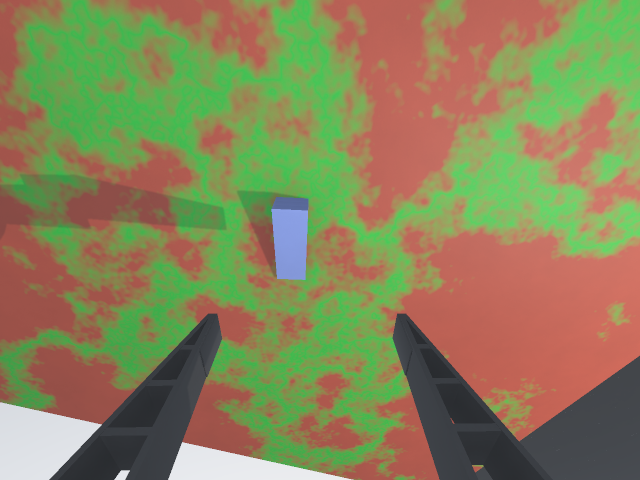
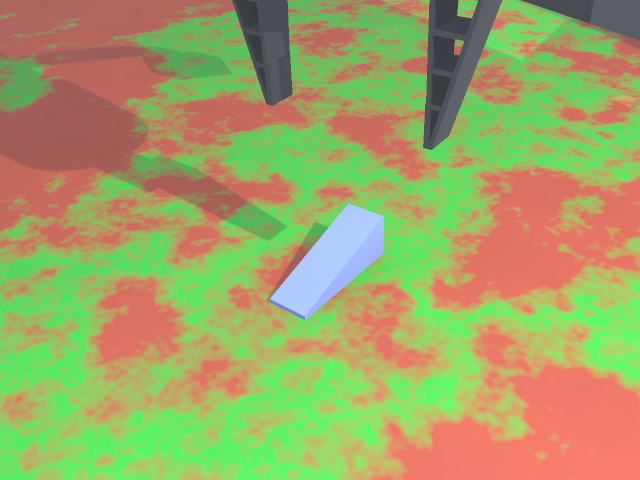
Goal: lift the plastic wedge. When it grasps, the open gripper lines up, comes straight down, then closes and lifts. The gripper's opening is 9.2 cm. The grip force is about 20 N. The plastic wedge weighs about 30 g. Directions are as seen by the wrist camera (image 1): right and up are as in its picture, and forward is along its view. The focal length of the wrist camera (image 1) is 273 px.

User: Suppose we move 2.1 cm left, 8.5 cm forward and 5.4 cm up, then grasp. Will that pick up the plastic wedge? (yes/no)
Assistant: yes

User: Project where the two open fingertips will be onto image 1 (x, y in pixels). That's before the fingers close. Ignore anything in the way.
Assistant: (232, 229) and (341, 230)

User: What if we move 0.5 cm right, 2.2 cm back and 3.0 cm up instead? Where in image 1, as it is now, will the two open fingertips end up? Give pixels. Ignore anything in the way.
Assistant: (213, 273) and (418, 274)

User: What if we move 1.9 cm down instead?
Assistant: (220, 363) and (394, 362)

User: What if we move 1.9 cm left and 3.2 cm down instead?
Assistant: (184, 387) and (359, 385)

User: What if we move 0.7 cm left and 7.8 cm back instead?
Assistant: (73, 428) and (453, 424)
